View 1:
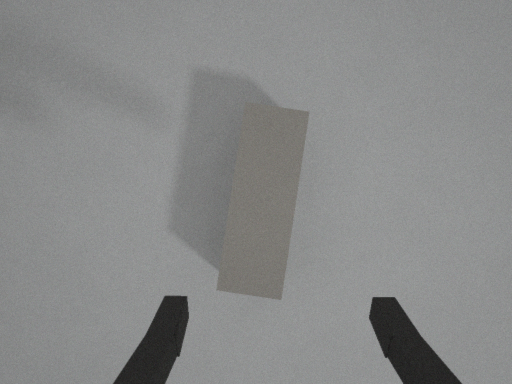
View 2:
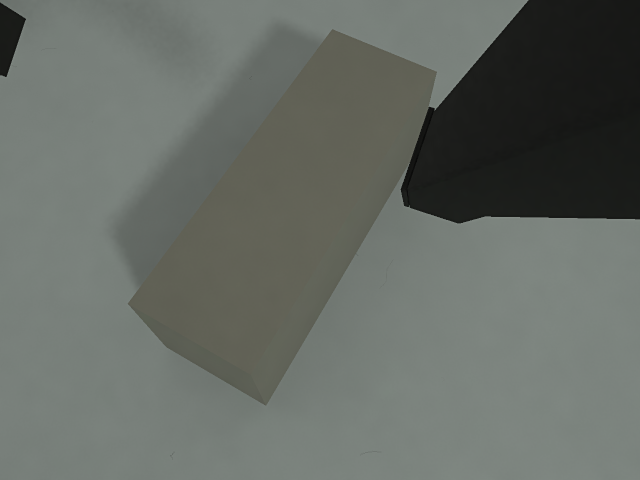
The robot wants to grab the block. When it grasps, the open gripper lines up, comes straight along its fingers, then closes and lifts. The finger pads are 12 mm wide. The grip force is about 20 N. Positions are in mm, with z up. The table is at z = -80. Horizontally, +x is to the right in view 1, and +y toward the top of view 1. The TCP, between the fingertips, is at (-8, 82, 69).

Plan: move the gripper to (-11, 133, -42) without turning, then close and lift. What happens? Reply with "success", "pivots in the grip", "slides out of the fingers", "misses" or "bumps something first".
success
